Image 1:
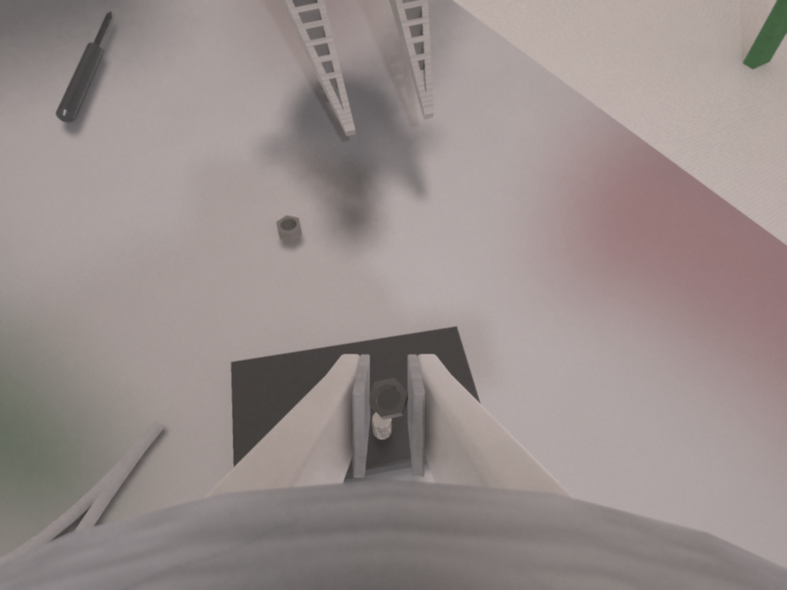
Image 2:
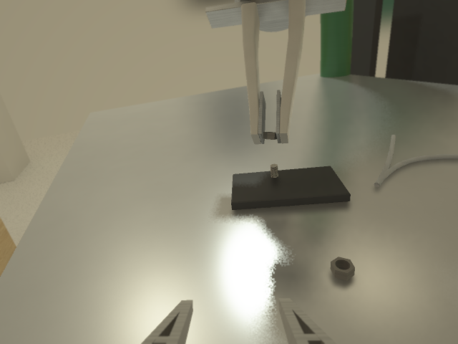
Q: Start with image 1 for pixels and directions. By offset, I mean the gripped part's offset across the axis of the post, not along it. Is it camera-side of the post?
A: Yes.

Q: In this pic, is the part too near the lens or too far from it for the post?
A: Too near

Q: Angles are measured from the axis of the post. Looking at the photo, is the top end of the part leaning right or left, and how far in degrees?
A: Left, 6.3°

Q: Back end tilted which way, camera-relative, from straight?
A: Toward the camera.

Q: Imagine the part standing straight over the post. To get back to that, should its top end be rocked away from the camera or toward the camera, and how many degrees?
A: Away from the camera, 14.8 degrees.

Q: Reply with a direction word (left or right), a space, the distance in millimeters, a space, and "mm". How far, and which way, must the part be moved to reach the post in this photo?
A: left 2 mm
